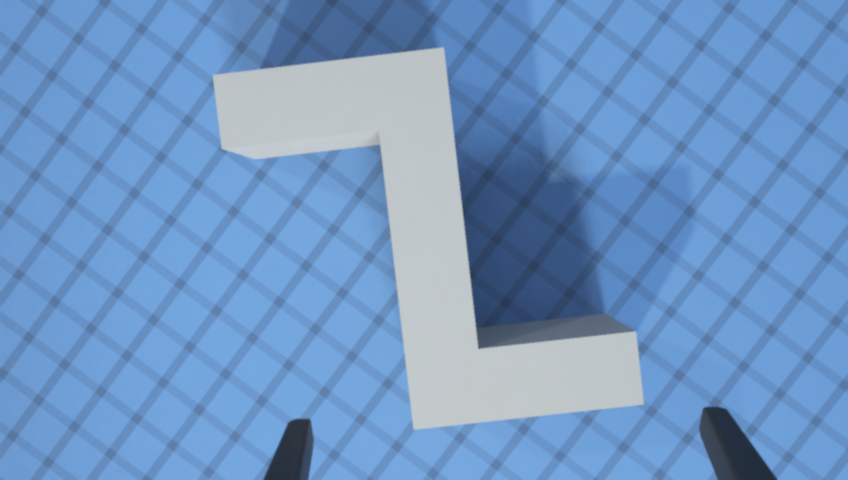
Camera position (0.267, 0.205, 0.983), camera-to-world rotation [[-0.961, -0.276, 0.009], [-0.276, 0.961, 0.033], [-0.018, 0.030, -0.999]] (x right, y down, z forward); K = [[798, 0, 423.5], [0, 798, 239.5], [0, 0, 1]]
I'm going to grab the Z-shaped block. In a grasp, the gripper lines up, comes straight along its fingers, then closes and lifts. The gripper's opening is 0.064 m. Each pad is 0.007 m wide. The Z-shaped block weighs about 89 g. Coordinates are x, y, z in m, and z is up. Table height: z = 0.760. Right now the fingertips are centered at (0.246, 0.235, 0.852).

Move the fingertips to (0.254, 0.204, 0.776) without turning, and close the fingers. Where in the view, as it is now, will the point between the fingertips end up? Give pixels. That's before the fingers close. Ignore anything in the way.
(486, 228)

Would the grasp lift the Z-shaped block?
Yes

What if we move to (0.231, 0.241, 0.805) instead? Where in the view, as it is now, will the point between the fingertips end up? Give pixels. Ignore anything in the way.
(545, 413)

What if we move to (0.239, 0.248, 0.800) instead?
(501, 429)

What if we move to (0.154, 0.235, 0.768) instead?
(808, 438)
